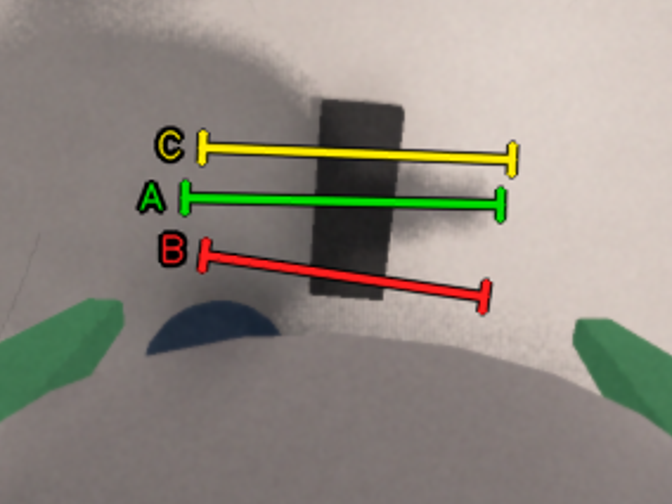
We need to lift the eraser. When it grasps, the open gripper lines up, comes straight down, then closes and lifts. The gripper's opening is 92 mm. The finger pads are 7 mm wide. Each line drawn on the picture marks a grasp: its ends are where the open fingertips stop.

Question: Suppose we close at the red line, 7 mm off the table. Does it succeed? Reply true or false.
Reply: true
